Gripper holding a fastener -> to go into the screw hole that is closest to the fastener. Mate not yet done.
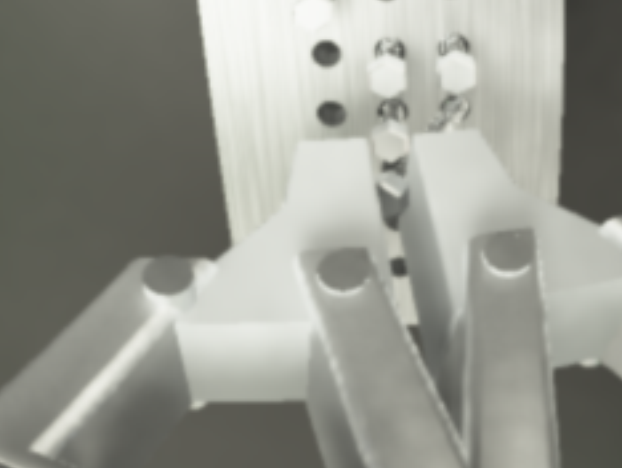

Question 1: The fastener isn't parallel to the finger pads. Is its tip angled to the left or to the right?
right

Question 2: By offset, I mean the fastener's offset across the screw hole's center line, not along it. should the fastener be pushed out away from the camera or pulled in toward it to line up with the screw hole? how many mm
pushed out away from the camera, 1 mm

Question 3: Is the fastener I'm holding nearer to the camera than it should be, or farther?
It's nearer than it should be.

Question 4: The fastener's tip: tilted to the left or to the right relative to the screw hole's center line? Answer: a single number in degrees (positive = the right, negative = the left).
20

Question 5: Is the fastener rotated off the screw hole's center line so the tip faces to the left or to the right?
right
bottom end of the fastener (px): (458, 104)
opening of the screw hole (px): (455, 108)
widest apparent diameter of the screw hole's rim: 31 px
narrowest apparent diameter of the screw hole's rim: 27 px
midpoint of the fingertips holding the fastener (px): (383, 186)
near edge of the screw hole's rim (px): (453, 95)
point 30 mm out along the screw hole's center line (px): (463, 228)

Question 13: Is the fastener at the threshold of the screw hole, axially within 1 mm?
yes
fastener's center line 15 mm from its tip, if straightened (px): (463, 156)
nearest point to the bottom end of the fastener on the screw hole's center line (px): (455, 110)
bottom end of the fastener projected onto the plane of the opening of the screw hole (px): (458, 102)
